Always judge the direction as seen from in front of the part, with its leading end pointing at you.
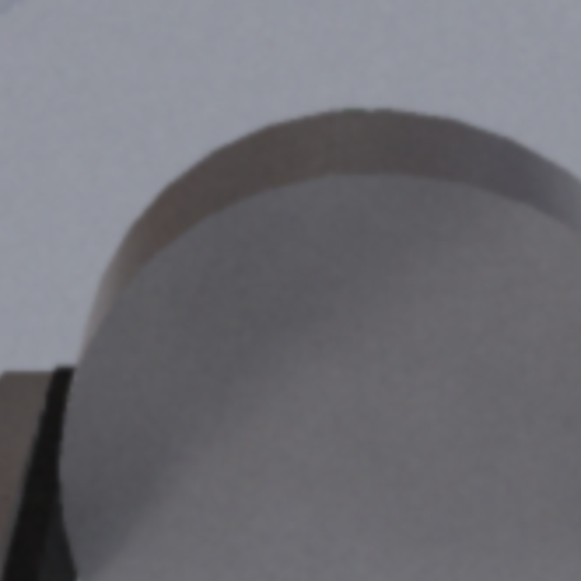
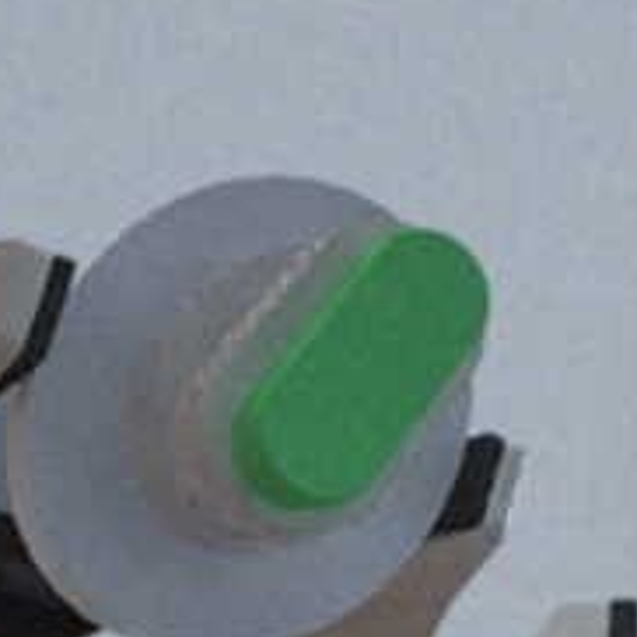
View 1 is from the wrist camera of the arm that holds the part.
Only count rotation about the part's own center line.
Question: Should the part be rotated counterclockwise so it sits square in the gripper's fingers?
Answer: Yes
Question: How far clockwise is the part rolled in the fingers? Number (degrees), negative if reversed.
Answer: +20
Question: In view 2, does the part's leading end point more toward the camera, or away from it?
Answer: Toward
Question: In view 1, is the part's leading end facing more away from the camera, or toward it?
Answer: Away
